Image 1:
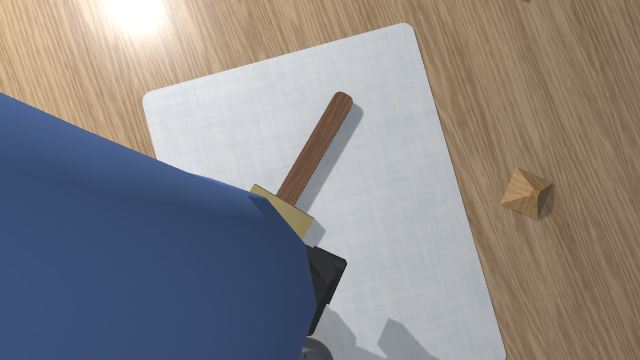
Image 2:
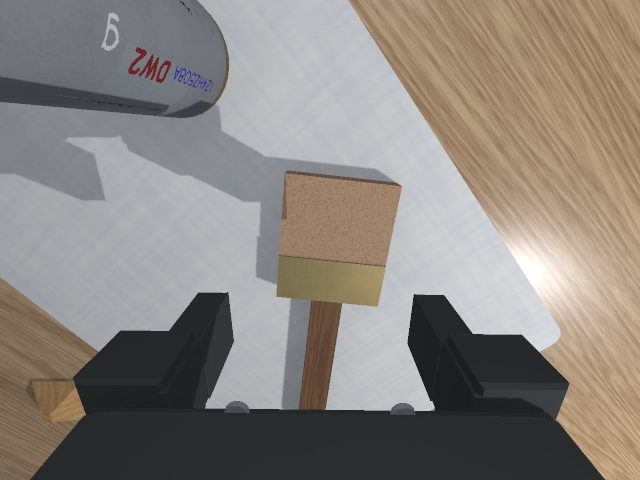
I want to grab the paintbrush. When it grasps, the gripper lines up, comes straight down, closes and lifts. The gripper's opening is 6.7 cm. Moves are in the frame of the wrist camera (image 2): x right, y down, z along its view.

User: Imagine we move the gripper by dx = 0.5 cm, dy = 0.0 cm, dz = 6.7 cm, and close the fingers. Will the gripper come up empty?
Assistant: No.

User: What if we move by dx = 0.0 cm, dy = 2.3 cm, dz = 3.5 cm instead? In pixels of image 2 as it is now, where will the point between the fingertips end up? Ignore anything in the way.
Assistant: [320, 346]

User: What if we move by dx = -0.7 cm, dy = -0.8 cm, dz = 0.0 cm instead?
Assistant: [301, 298]

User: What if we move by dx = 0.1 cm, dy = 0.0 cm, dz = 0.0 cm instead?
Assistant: [324, 318]

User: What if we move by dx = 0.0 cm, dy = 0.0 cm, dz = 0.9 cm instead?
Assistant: [320, 312]
